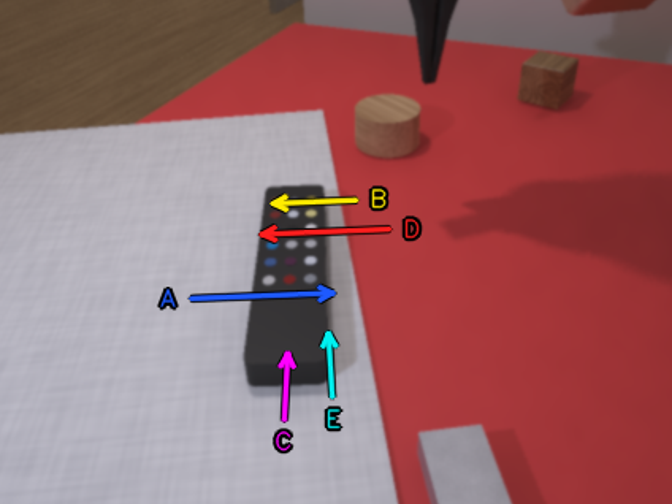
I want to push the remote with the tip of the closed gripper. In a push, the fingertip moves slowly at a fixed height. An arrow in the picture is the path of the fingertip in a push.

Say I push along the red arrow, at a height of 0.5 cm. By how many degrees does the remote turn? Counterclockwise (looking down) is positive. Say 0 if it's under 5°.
30

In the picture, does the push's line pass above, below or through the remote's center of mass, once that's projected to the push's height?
Above it

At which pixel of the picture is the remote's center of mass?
[291, 267]

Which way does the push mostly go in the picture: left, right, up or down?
left

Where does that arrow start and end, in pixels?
From [389, 229] to [262, 234]
